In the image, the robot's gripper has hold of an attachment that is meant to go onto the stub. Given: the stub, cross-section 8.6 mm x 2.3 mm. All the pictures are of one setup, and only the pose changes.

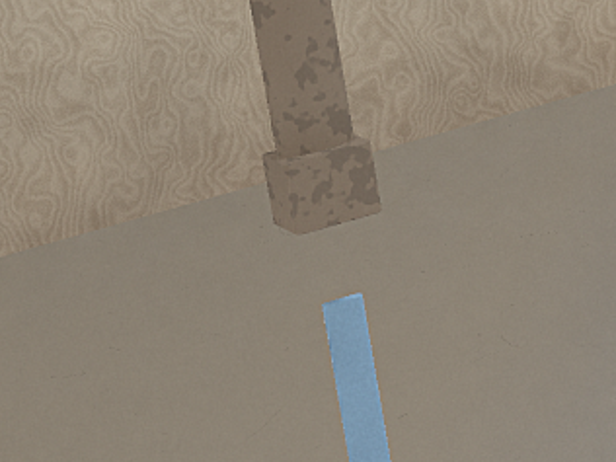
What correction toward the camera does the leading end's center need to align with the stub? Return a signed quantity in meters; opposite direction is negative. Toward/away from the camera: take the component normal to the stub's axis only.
0.0000

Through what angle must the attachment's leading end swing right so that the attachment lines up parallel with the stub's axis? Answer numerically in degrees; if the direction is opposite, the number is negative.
0.0
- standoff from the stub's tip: 0.0170 m

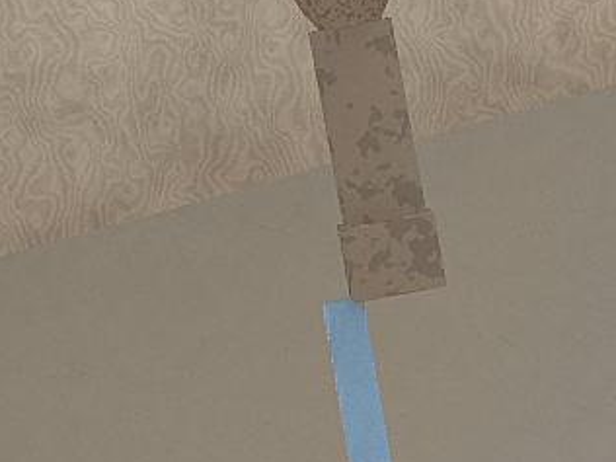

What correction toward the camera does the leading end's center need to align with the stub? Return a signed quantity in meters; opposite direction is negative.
-0.0044

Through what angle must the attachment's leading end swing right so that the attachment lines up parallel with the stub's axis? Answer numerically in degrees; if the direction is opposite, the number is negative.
-0.7
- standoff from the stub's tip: 0.0012 m

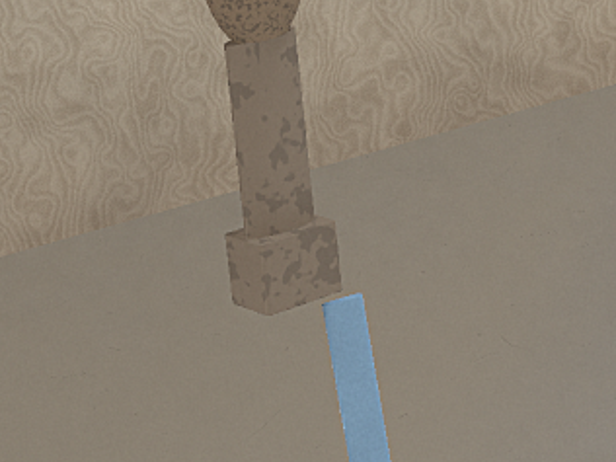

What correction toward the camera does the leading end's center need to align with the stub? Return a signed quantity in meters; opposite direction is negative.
-0.0038

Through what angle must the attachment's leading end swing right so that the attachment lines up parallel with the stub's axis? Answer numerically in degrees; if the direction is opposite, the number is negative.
+3.8
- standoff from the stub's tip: 0.0036 m

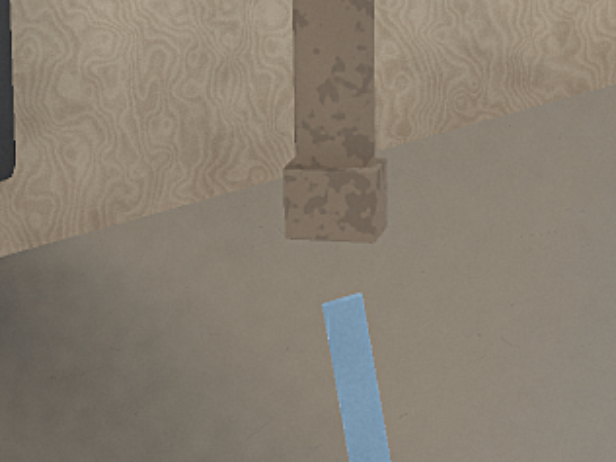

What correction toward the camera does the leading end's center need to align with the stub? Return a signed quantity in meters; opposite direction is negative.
+0.0112

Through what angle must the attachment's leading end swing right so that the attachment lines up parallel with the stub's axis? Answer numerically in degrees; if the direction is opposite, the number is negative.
+8.7
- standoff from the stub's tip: 0.0103 m

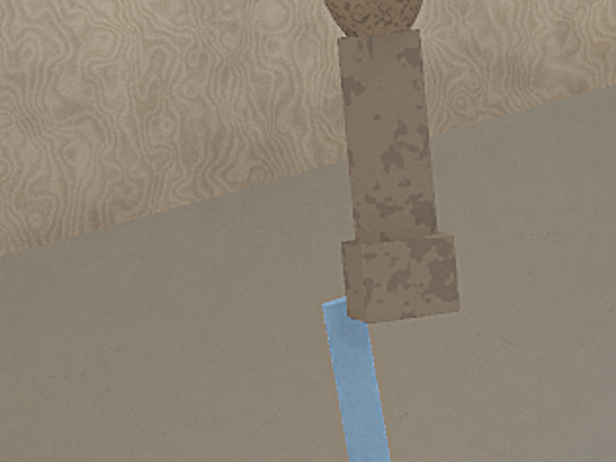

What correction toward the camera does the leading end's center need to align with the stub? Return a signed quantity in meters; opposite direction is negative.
-0.0259

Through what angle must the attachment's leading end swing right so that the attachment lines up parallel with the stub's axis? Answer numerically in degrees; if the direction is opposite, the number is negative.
+4.4
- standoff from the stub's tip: 0.0034 m

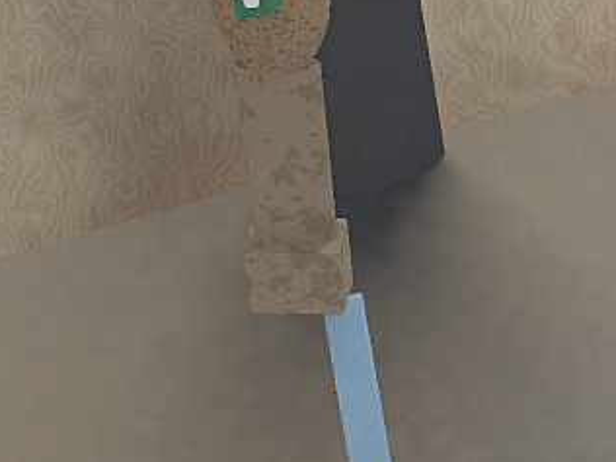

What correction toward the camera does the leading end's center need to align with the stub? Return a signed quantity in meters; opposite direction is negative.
-0.0023

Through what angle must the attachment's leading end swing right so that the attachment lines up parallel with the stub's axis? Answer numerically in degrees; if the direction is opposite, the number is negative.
+3.3
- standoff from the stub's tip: 0.0028 m

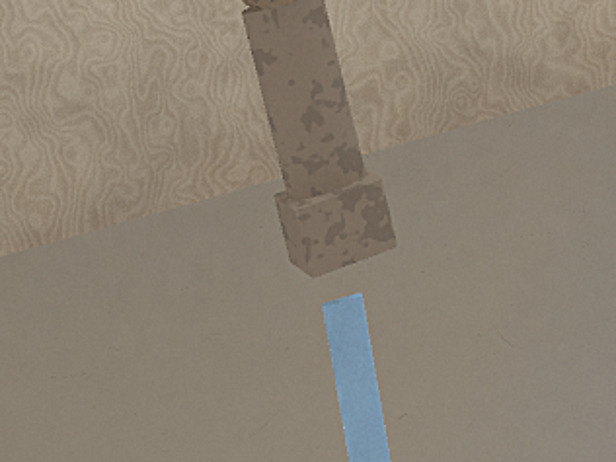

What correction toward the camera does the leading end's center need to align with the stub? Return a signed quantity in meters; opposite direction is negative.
-0.0060

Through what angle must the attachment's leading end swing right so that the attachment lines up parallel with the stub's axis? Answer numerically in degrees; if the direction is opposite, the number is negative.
-3.8
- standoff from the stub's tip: 0.0109 m

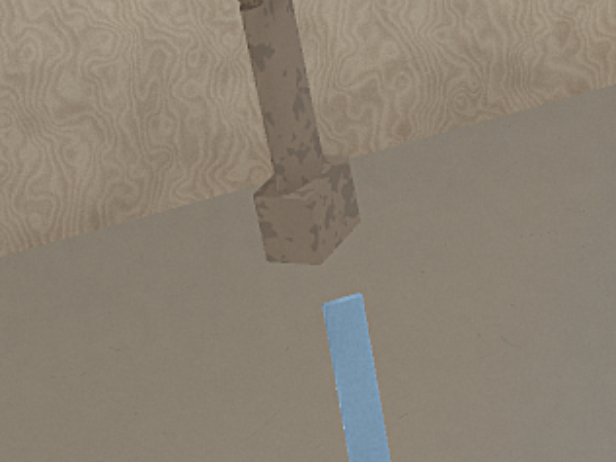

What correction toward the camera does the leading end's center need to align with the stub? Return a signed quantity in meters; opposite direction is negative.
-0.0022

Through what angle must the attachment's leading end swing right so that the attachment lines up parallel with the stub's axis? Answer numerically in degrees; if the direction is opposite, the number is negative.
-1.4
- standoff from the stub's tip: 0.0134 m
